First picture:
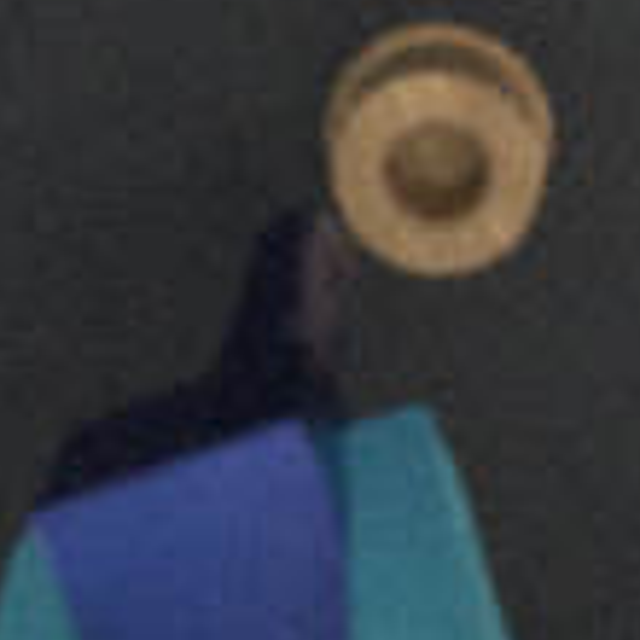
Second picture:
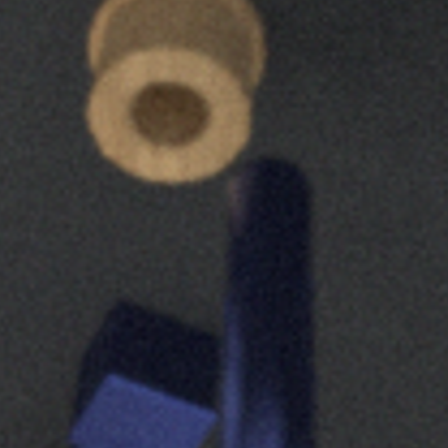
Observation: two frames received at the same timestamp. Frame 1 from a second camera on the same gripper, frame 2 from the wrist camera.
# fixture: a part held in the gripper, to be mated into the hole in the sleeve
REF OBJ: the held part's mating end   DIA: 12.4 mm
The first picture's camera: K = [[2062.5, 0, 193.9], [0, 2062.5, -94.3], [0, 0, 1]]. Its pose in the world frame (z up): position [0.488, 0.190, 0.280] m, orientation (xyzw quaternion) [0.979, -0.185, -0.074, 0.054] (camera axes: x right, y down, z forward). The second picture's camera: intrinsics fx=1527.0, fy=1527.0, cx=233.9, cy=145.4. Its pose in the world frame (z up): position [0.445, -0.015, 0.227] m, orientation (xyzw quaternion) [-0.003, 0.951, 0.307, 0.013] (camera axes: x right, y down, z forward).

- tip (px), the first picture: (304, 259)
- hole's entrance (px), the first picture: (436, 173)
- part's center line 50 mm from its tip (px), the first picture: (265, 413)
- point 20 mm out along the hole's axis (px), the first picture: (434, 218)
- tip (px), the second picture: (270, 189)
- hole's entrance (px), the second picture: (169, 119)
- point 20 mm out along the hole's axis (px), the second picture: (161, 194)
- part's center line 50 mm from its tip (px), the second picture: (267, 432)
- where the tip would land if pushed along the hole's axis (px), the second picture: (271, 120)
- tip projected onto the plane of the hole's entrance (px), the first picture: (314, 216)
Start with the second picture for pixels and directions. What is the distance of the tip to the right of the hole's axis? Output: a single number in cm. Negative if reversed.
1.66
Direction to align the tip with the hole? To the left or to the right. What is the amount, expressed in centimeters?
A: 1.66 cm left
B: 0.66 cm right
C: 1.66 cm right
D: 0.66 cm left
A
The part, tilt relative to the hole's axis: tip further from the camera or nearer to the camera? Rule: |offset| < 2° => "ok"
ok
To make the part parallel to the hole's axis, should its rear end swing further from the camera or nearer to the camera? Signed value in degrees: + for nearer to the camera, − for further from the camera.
0
